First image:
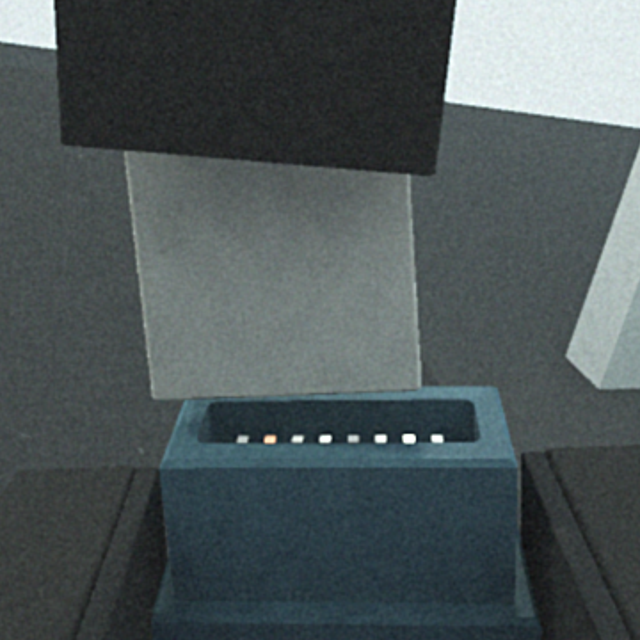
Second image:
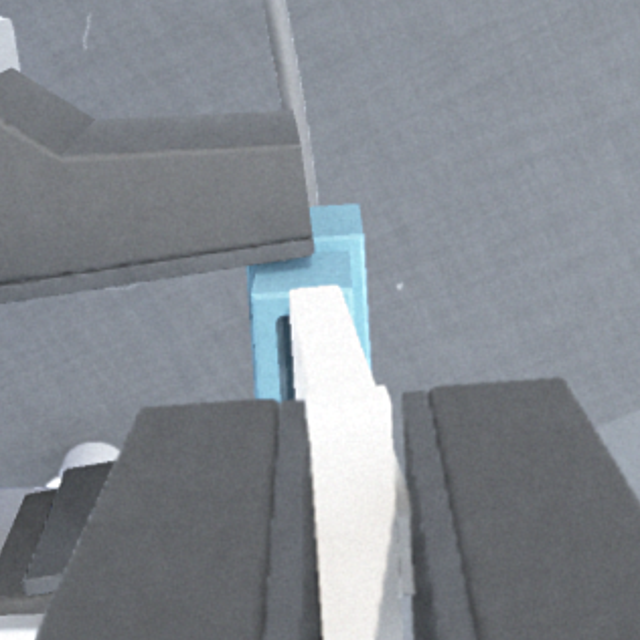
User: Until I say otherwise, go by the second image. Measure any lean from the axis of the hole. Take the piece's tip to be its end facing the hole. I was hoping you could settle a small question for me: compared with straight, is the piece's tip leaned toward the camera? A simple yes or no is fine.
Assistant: No

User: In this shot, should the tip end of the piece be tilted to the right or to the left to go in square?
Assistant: It should be tilted to the right.

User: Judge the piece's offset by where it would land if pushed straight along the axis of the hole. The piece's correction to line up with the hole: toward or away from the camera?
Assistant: Away

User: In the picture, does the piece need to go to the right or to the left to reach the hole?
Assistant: It needs to go to the left.
